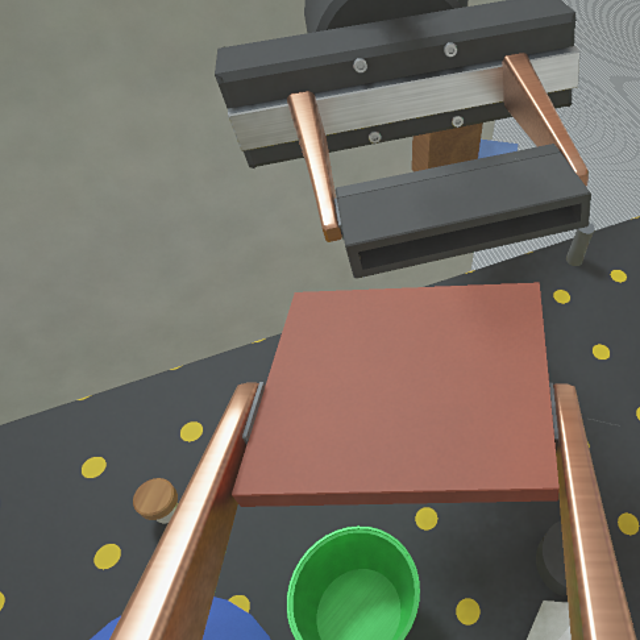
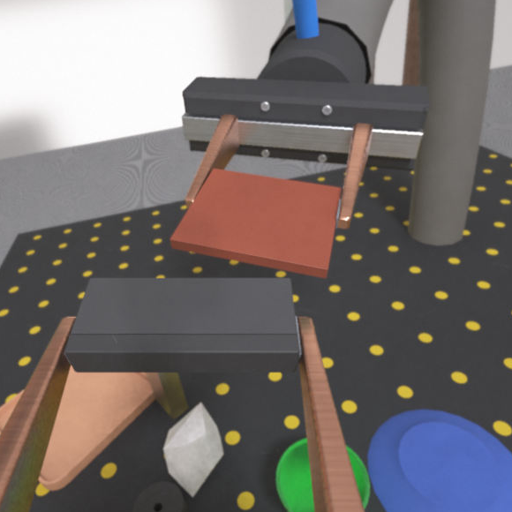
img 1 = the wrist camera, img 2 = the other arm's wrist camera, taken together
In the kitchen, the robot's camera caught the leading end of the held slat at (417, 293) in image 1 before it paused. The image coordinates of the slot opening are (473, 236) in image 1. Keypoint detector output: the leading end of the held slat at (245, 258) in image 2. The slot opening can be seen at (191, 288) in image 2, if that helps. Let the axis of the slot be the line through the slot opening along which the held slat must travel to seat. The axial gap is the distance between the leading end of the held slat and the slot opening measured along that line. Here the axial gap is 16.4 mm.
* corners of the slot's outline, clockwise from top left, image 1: (358, 252), (581, 203), (580, 221), (362, 269)
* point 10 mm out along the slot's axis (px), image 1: (483, 258)
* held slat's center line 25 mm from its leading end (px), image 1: (408, 372)
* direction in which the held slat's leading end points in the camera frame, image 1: [0.01, -0.71, 0.71]
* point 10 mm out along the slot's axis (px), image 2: (193, 268)
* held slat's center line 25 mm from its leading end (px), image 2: (260, 219)
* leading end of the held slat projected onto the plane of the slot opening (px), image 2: (246, 291)
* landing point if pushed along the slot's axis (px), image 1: (405, 254)
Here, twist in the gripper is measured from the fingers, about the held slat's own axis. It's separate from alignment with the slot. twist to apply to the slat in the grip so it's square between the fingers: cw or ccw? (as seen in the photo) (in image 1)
cw
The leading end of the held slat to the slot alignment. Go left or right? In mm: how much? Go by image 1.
19.3 mm right
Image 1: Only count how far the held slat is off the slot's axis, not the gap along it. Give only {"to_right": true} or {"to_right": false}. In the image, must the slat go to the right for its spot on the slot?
{"to_right": true}
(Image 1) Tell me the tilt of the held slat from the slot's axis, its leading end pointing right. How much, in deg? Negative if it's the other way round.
16
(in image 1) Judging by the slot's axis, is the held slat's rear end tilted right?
no
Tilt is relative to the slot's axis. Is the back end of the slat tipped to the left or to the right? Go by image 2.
right
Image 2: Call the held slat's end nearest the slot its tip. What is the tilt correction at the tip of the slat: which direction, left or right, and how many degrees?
Right, 16°
